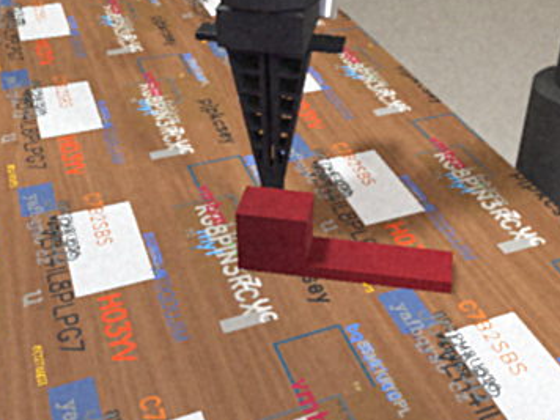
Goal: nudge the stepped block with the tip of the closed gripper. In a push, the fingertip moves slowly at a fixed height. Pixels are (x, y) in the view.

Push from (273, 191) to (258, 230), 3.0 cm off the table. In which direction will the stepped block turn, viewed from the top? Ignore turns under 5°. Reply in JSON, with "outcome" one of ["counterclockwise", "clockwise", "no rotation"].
{"outcome": "counterclockwise"}
